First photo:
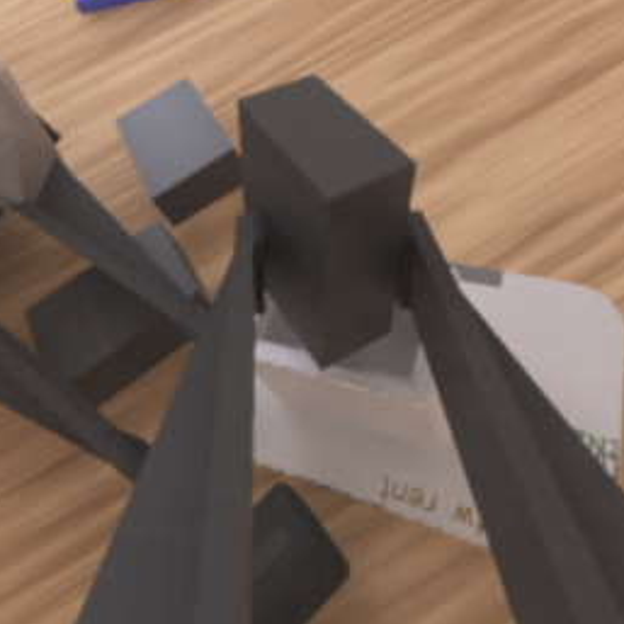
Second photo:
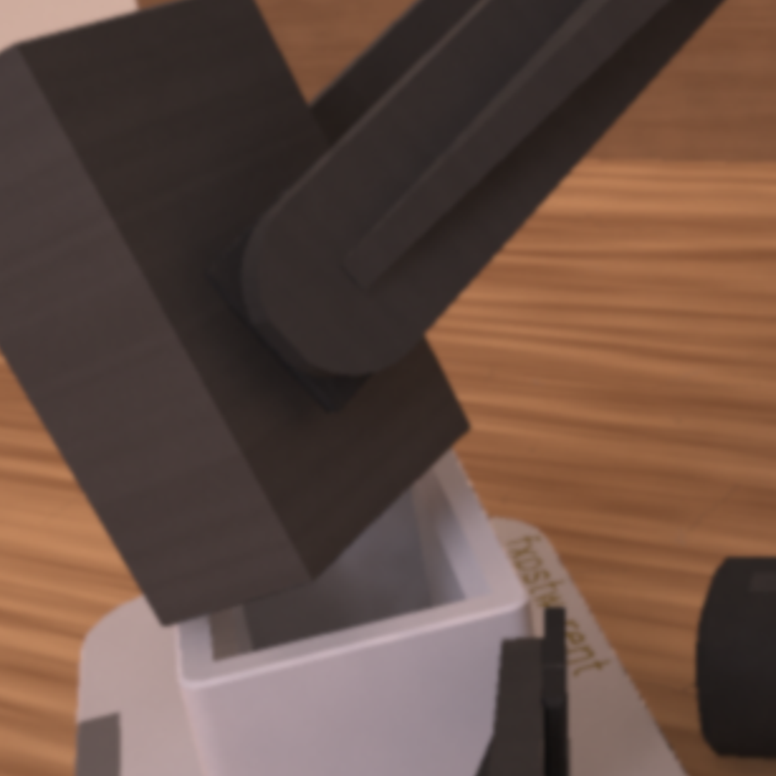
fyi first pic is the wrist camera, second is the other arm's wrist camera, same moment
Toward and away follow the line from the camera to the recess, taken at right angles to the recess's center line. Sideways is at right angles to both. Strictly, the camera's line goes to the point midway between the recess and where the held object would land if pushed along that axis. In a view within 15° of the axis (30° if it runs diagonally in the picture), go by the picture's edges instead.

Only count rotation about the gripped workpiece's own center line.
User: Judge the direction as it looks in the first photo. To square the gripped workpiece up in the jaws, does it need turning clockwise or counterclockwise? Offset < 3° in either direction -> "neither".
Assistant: Clockwise
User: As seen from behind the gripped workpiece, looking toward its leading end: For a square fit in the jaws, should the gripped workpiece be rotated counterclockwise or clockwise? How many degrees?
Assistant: Clockwise, 28.4°
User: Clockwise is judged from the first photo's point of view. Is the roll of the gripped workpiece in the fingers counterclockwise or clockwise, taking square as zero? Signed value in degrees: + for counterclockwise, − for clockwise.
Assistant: 28.4
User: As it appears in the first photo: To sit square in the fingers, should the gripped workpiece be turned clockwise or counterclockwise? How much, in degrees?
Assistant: Clockwise, 28.4°
